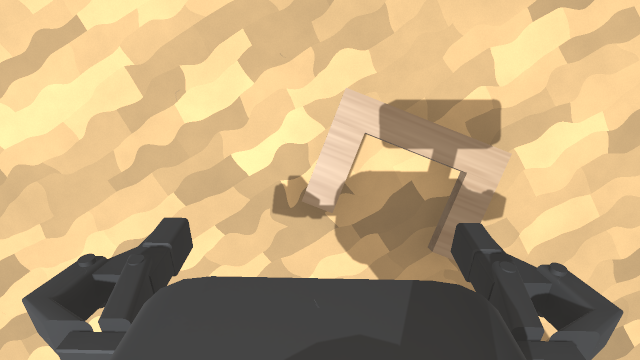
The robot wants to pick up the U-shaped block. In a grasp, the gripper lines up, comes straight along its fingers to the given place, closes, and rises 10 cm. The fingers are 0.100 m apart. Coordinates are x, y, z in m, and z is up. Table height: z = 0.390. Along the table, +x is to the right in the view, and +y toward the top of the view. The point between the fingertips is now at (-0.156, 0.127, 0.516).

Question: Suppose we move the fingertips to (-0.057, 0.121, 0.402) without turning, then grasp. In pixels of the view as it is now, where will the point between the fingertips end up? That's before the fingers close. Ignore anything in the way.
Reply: (461, 202)

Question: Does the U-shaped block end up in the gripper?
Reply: No
